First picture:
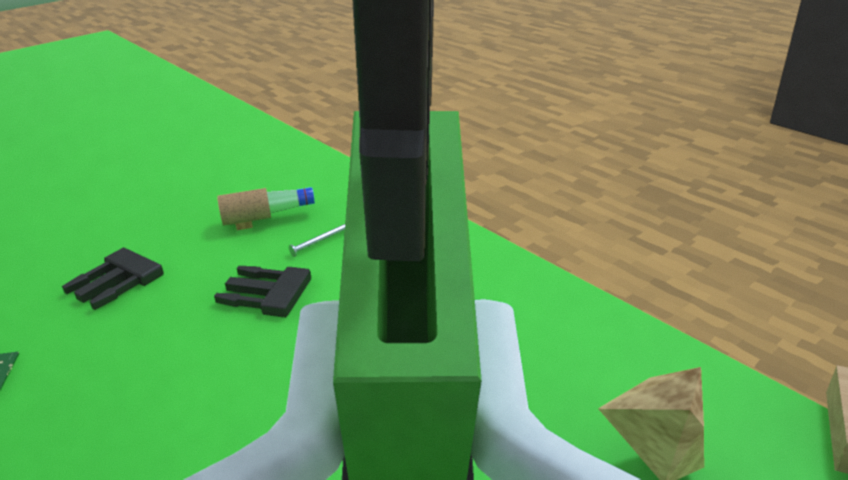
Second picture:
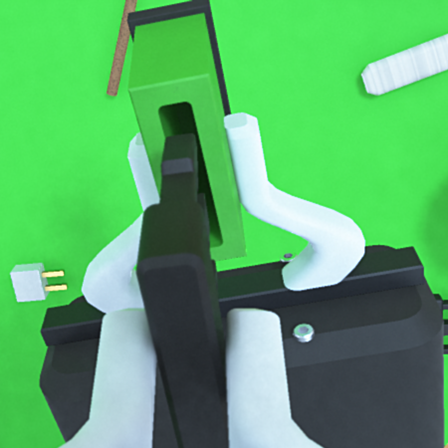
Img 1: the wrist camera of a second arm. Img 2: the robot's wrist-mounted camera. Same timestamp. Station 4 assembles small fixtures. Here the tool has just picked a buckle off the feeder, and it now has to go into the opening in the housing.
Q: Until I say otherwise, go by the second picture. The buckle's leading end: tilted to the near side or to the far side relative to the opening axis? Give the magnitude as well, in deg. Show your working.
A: If it were straight, the buckle would be seen about 36° from end-on
It's seen about 30° from end-on
Its rear end leans 36 - 30 = 6° to the near side, so its leading end points to the far side
Answer: 6 degrees to the far side
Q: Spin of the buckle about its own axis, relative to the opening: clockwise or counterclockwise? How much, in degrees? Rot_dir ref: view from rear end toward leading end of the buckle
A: 3 degrees clockwise
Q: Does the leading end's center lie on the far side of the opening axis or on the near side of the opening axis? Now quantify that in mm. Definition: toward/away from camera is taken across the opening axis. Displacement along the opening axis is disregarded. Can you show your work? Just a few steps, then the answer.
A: The second picture: leading end at (192, 209), opening at (193, 181)
The first picture: leading end at (404, 164), opening at (406, 221)
Let g be the gap along the axis, d the offset away from the second picture's camera, and s the offset to the right in the second picture
s ≈ -0.3 mm
In the second picture it looks 5.1 mm out along the axis: 0.55 g + 0.83 d = 5.1
In the first picture it looks 6.3 mm out along the axis: 0.68 g - 0.72 d - 0.13 s = 6.3
Solving: g = 9.2 mm, d = 0.0 mm
Answer: 0.0 mm
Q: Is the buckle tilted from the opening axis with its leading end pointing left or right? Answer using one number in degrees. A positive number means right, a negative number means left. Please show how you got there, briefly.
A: Leading end at (192, 209)
30 mm back along its center line: (191, 310)
If it were straight, that would be at (196, 324)
The difference has a component of 3.7 px left
At about 6.64 px/mm, that's 3.7 / 6.64 = 0.6 mm
Its rear end leans asin(0.6 / 30) = 1° that way, so its leading end points right
Answer: 1
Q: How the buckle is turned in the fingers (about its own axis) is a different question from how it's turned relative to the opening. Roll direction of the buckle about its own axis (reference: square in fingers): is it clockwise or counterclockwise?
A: counterclockwise
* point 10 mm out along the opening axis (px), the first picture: (406, 158)
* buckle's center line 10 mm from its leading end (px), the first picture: (403, 83)
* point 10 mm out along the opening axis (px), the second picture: (194, 211)
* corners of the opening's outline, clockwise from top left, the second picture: (156, 106), (190, 100), (224, 245), (195, 250)
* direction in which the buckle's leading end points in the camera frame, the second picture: [-0.03, -0.54, 0.84]
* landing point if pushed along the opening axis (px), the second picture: (191, 181)
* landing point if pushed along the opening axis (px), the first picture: (404, 221)
